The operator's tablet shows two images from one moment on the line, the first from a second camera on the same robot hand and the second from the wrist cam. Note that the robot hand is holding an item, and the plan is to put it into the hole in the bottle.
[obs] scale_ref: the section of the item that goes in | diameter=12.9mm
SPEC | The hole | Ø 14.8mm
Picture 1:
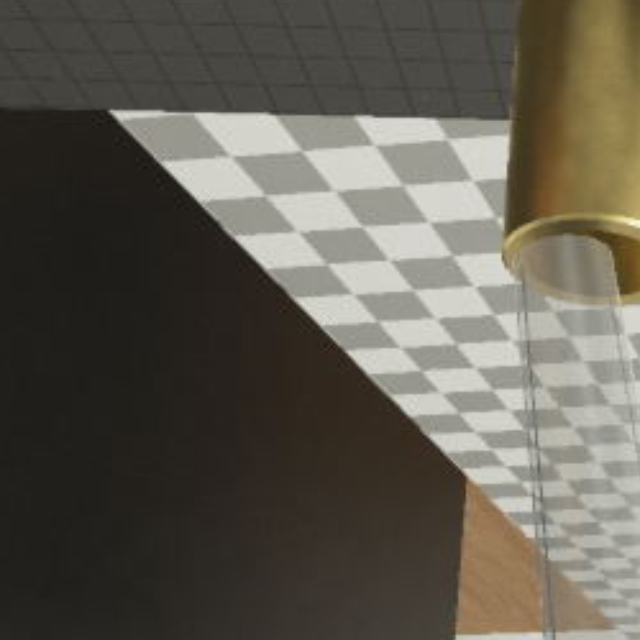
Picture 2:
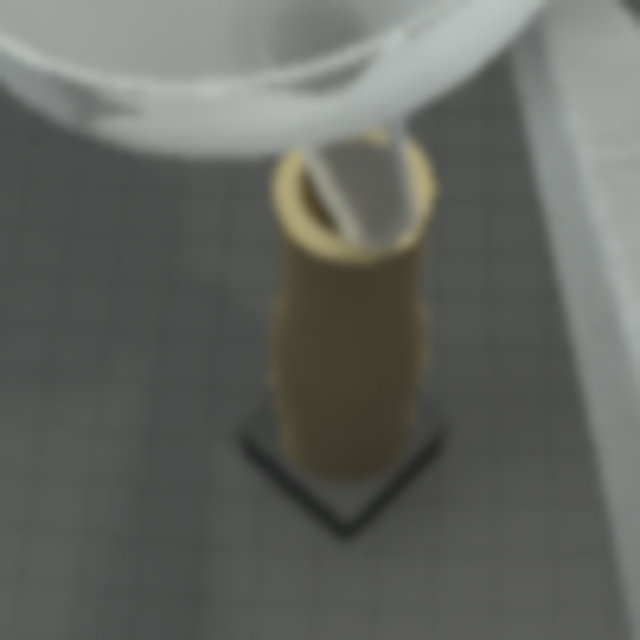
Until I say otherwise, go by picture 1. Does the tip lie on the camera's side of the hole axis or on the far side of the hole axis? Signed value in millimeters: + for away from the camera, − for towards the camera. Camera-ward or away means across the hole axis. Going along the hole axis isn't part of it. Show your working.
Picture 1: tip at (562, 260), hole at (596, 265)
Picture 2: tip at (379, 212), hole at (355, 187)
Let g be the gap along the axis, d the offset away from picture 1's camera, and s the offset to the right in picture 1
s ≈ -3.5 mm
In picture 1 it looks -0.2 mm out along the axis: 0.88 g + 0.47 d + 0.01 s = -0.2
In picture 2 it looks -3.2 mm out along the axis: 0.4 g + 0.91 d + 0.09 s = -3.2
Solving: g = 2.0 mm, d = -4.0 mm
So: -4.0
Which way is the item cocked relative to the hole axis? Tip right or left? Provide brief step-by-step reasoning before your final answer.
Tip at (562, 260)
30 mm back along its center line: (598, 532)
If it were straight, that would be at (547, 536)
The difference has a component of 50.0 px right
At about 10.42 px/mm, that's 50.0 / 10.42 = 4.8 mm
Its rear end leans asin(4.8 / 30) = 9° that way, so its tip points left
So: left
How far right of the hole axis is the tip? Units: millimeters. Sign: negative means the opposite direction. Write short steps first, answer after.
Tip at (562, 260), hole at (596, 265)
Gap along the axis ≈ 1.9 mm
Pushed straight in, it lands at (563, 244)
Its miss has a component of 33.8 px left
Scale that way ≈ 9.54 px/mm
Offset = 33.8 / 9.54 = 3.5 mm
So: -3.5
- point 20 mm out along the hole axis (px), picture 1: (588, 438)
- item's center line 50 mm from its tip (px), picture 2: (310, 17)
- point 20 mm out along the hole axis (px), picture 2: (357, 119)
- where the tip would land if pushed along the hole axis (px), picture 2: (378, 218)
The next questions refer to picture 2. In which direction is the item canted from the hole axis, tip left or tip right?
right
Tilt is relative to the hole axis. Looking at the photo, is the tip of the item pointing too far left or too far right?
It's pointing too far right.
